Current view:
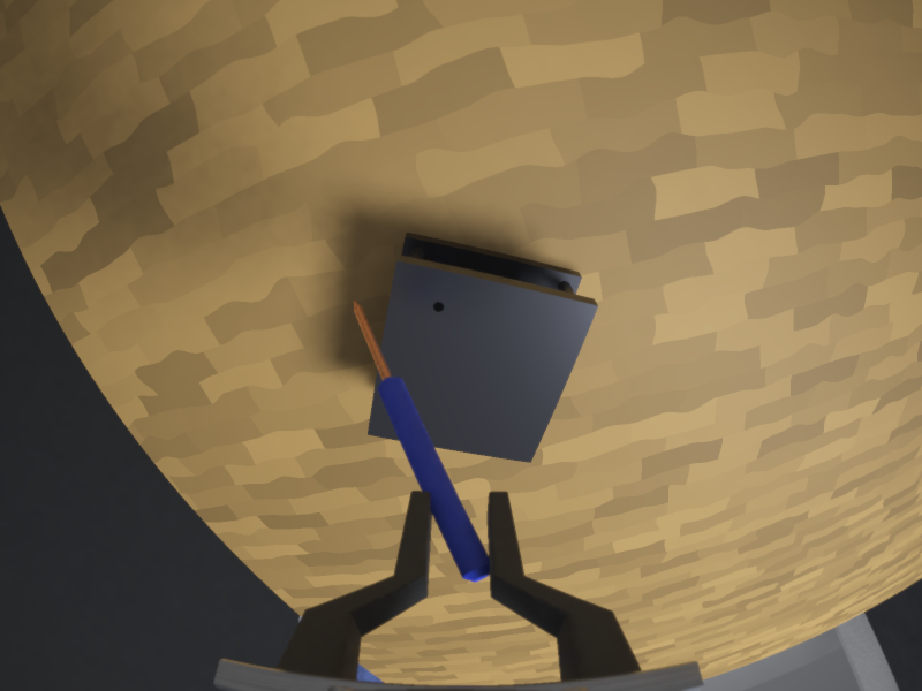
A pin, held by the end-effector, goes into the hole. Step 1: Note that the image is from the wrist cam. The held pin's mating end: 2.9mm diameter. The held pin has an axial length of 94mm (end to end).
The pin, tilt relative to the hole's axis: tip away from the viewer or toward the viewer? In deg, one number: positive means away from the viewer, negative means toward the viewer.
-11

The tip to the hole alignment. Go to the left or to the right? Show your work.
Tip at (354,300), hole at (438,306)
Gap along the axis ≈ 0.3 mm
Pushed straight in, it lands at (354,300)
Its miss has a component of 82.8 px to the left
Scale that way ≈ 3.07 px/mm
Offset = 82.8 / 3.07 = 27.0 mm
Answer: Right

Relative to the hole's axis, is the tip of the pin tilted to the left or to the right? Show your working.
Tip at (354,300)
50 mm back along its center line: (407,424)
If it were straight, that would be at (314,393)
The difference has a component of 97.3 px to the right
At about 4.0 px/mm, that's 97.3 / 4.0 = 24.3 mm
Its rear end leans asin(24.3 / 50) = 29° that way, so its tip points to the left
Answer: Left

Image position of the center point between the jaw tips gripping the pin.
(459,505)

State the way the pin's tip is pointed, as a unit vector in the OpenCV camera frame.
[-0.42, -0.70, 0.58]
